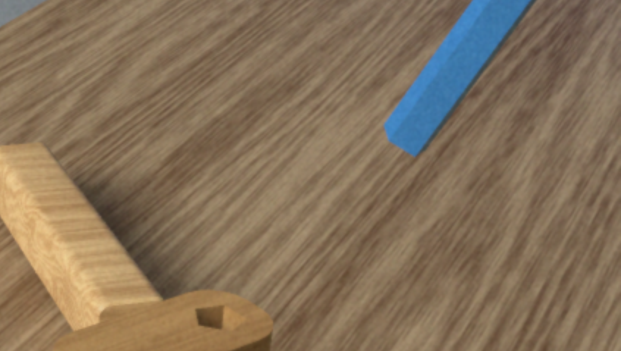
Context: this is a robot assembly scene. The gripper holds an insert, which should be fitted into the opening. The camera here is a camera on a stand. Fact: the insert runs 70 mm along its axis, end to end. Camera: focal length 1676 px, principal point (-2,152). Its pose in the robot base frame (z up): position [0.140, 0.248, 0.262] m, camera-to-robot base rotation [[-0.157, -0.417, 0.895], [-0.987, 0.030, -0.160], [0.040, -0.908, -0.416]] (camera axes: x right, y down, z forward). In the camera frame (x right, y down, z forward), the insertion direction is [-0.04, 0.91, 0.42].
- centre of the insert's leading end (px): (403,140)
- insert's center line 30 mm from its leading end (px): (491,20)
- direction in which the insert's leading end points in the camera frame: [-0.43, 0.75, 0.50]
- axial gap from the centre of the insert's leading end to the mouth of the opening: 27 mm
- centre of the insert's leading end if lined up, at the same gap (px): (233,189)
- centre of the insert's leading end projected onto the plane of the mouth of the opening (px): (385,261)

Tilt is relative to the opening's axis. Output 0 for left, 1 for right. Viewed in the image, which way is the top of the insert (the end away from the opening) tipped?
1

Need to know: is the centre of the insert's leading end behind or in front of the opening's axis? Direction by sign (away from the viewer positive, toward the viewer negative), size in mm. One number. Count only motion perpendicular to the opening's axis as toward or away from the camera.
33

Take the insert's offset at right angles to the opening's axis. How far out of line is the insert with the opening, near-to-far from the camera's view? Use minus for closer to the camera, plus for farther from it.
+33 mm

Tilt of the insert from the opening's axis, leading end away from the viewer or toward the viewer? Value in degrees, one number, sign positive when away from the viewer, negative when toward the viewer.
3.1

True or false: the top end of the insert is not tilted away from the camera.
True

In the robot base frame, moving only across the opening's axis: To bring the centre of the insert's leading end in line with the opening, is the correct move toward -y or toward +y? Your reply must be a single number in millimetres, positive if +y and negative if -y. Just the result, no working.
41

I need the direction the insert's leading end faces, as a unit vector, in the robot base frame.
[0.20, 0.37, -0.91]

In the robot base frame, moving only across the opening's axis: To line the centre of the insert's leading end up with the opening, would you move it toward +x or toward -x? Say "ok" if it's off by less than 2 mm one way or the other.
-x
